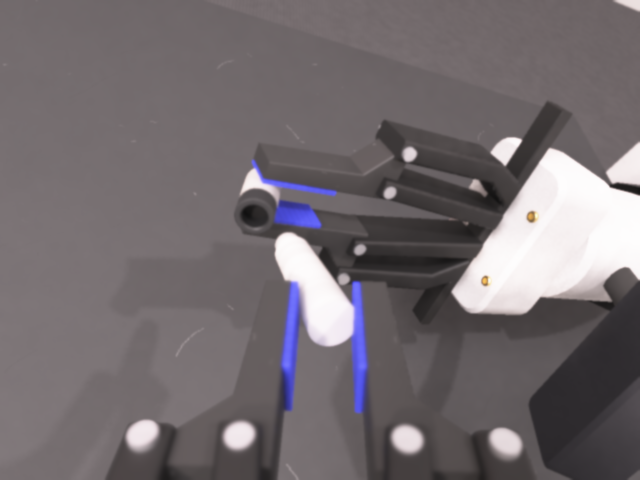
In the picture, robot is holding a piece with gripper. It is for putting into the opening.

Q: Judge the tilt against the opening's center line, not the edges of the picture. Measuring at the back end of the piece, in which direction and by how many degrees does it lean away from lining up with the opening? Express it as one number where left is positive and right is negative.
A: -16°

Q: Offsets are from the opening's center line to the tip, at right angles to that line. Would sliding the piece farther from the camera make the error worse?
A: Yes

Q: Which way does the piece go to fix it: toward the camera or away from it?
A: Toward the camera, 6.1 mm.

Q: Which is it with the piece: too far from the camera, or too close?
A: Too far from the camera, 6.1 mm.

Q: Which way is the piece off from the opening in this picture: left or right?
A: right

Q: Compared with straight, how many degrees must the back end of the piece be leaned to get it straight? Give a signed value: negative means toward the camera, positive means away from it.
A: +12°
